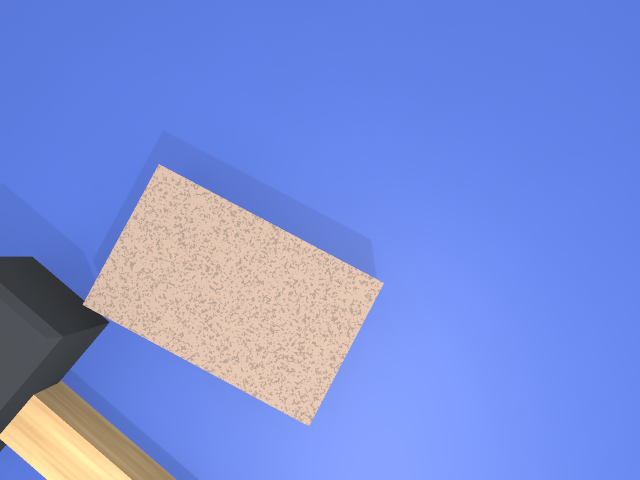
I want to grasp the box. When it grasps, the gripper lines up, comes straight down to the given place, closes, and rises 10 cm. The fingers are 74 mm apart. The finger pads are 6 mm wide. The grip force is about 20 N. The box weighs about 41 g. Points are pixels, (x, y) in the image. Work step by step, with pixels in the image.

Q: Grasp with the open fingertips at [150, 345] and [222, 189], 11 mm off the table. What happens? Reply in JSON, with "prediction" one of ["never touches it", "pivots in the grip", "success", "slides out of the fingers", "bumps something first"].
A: Way in: clear.
The fingers overlap it by 14 mm from their tips.
Width at the pads: 64 mm
Once gripped, the pads press on it head-on.
Weight: about 41 g
Center of mass: [238, 291], 25 mm horizontally from the middle of where it's gripped
The pads can hold that.
Answer: {"prediction": "success"}
